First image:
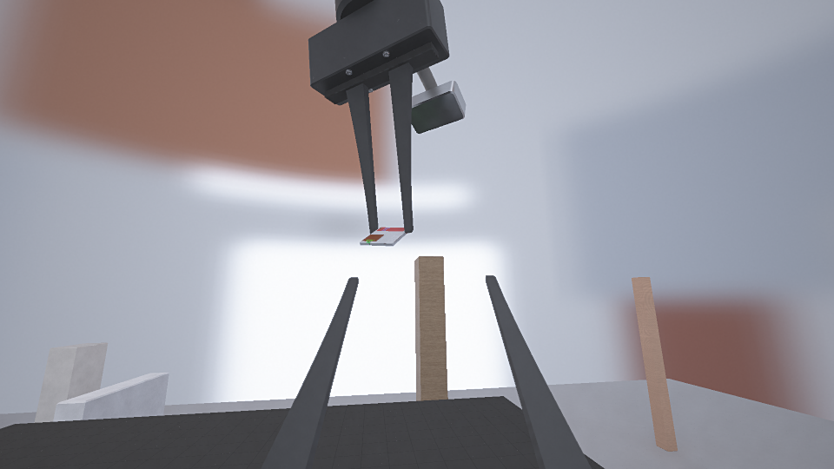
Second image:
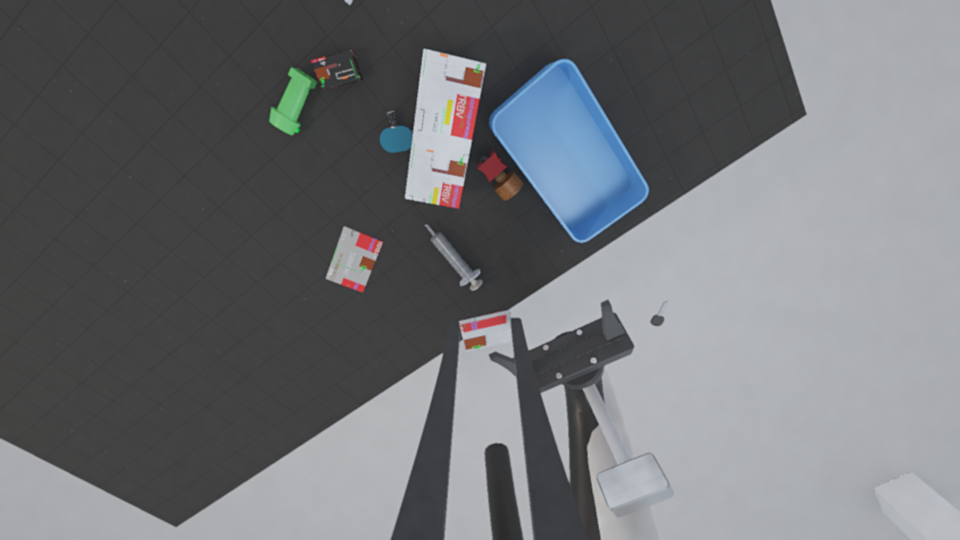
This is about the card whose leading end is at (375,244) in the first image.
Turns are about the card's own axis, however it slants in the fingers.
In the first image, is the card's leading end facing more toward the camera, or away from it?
toward

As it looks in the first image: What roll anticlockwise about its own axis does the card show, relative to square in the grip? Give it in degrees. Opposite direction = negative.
-11.8

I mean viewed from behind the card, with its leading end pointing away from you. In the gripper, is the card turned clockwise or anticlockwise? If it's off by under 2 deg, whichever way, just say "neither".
anticlockwise

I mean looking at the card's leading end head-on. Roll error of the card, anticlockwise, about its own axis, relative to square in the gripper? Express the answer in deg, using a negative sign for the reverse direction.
-11.8
